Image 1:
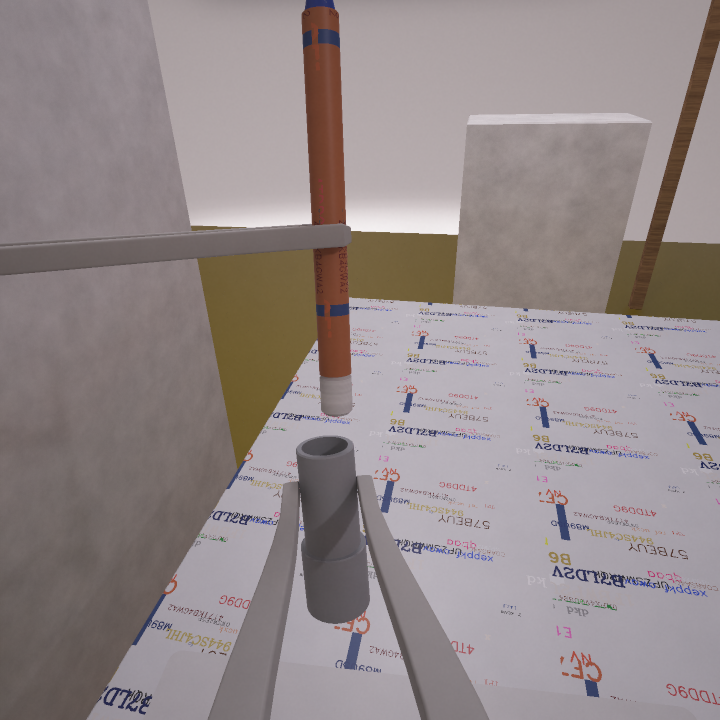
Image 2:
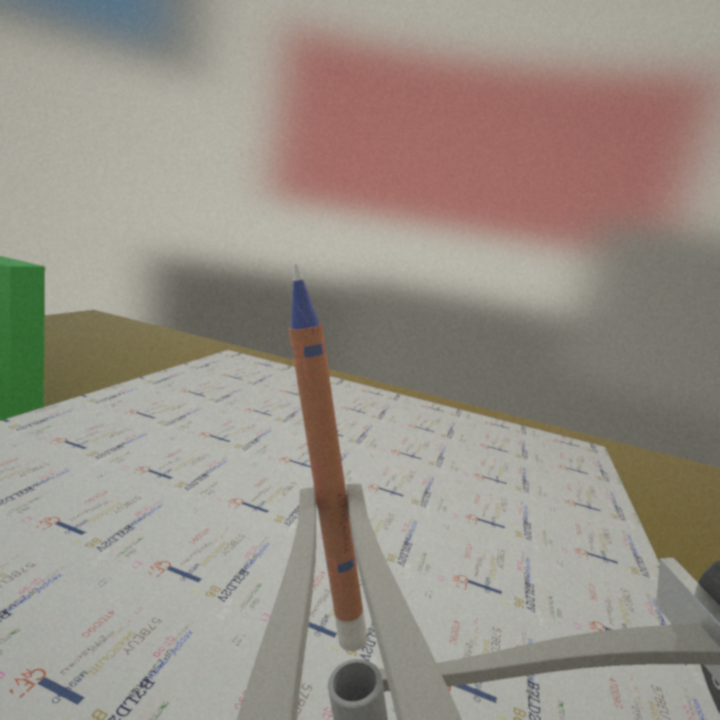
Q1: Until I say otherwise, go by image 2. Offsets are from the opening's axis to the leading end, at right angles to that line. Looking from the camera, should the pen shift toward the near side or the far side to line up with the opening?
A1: Near side
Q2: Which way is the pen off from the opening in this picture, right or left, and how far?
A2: Right, 1.5 mm
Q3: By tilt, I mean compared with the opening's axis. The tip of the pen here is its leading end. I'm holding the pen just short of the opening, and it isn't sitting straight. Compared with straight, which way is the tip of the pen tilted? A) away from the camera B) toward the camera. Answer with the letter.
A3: B
